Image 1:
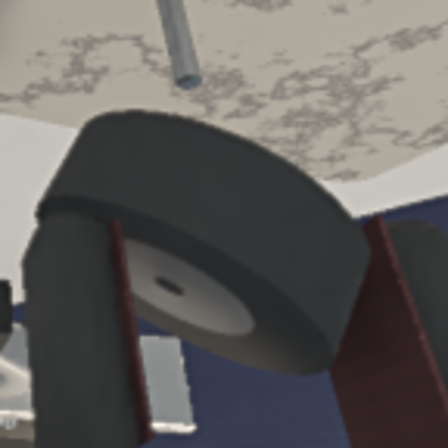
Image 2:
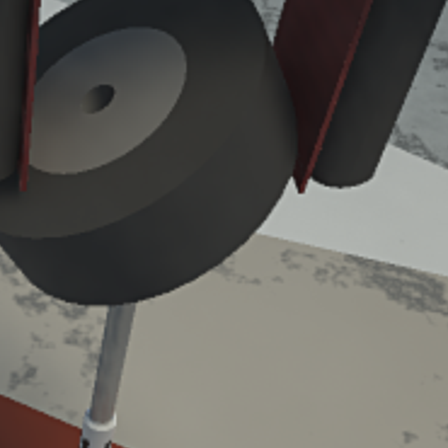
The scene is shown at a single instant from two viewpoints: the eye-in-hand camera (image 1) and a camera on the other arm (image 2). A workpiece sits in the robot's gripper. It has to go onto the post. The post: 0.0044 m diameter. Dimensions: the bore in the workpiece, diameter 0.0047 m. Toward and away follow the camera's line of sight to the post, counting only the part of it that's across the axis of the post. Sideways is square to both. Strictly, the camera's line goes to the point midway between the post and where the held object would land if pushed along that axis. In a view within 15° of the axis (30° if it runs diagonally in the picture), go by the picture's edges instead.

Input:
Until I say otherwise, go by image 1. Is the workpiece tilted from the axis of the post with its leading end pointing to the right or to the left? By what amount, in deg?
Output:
right, 32°

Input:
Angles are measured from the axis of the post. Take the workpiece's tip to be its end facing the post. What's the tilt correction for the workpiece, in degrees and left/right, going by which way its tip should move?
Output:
32° left

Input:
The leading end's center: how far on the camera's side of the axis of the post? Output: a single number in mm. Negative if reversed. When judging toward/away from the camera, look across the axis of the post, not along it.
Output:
-0.7

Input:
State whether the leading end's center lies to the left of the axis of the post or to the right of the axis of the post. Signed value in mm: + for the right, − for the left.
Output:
-0.8

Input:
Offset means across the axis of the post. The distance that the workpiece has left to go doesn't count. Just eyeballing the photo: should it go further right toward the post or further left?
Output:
It should go further right.
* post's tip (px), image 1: [189, 84]
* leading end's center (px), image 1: [210, 195]
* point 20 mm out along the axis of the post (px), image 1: [217, 198]
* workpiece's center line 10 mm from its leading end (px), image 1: [184, 251]
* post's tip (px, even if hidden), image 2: [127, 277]
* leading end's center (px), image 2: [144, 179]
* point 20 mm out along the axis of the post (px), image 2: [148, 169]
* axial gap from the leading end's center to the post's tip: 19.1 mm
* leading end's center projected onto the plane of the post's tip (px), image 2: [125, 282]
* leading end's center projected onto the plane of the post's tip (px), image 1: [184, 87]
